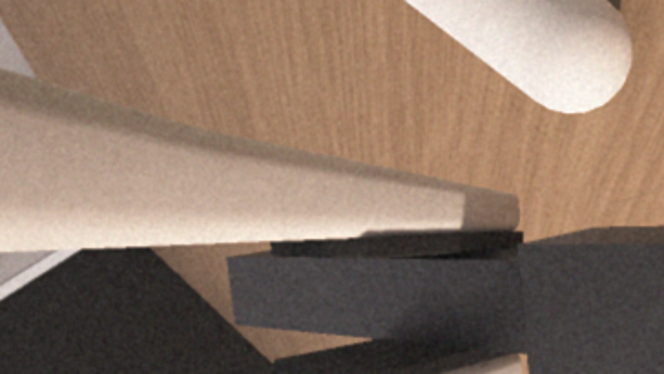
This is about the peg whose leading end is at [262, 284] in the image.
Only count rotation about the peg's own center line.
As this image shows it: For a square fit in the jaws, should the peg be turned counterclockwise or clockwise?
clockwise
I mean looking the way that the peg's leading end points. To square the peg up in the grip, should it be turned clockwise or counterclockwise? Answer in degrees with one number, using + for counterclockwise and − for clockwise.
-6
